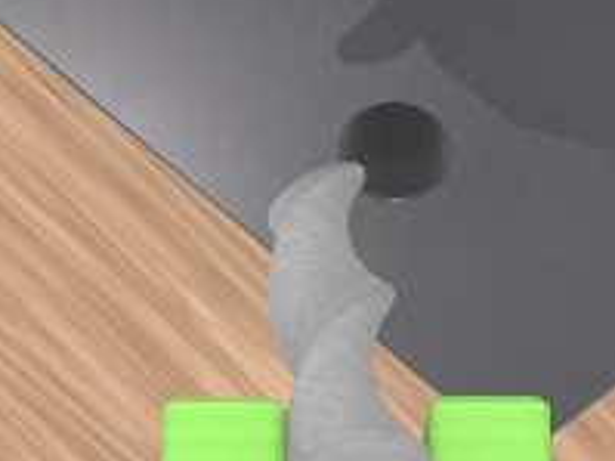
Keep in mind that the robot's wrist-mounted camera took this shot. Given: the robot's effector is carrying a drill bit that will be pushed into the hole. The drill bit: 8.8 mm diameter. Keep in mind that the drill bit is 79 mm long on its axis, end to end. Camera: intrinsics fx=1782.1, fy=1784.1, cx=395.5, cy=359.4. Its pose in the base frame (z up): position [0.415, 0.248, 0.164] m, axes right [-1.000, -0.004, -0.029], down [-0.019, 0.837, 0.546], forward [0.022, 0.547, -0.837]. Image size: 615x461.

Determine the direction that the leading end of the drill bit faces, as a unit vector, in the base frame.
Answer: [0.13, 0.09, -0.99]
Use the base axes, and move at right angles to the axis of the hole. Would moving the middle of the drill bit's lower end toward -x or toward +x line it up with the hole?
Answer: -x
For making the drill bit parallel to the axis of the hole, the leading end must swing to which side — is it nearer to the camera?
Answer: Yes
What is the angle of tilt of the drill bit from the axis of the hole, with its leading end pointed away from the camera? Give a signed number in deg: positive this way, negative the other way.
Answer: +6
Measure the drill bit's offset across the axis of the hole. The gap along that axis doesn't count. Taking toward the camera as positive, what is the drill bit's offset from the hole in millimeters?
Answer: 2 mm
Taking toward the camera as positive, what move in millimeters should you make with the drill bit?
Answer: -2 mm
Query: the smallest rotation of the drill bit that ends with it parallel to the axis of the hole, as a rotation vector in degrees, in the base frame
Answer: [-5, 7, 0]
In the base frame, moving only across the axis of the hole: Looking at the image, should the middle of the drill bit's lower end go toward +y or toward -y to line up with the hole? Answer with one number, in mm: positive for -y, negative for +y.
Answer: -2
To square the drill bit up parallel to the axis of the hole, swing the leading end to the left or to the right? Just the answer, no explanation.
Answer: Right
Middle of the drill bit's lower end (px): [316, 196]
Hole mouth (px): [394, 152]
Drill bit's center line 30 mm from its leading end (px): [344, 377]
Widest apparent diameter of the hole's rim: 106 px
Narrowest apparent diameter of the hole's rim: 95 px
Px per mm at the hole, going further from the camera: 10.6
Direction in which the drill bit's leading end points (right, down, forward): [-0.10, -0.47, 0.88]
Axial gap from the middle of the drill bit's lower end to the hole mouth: 12 mm
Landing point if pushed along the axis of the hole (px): [326, 127]
